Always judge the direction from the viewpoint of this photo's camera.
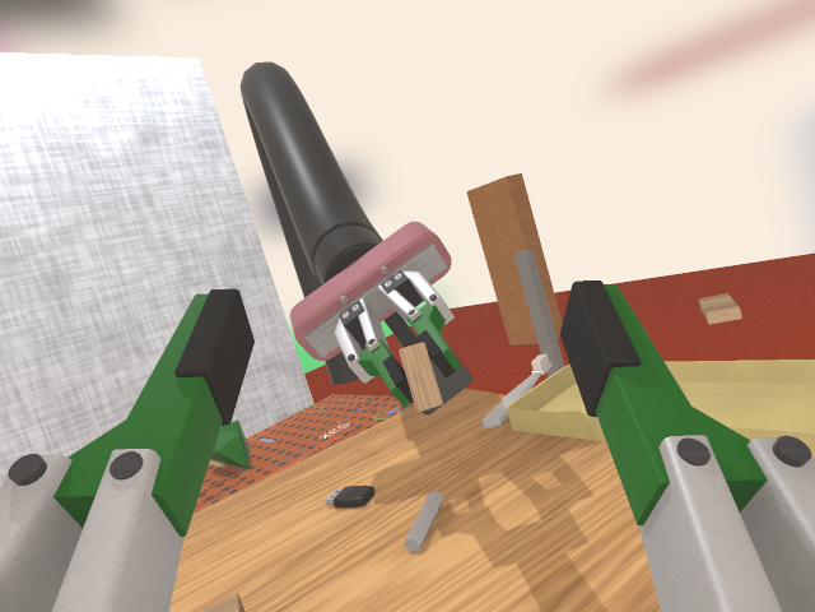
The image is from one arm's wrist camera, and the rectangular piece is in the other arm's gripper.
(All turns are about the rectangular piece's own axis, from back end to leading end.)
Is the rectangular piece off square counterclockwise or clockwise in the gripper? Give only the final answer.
Clockwise
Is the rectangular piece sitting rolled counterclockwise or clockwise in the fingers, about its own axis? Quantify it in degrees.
Clockwise, 19 degrees
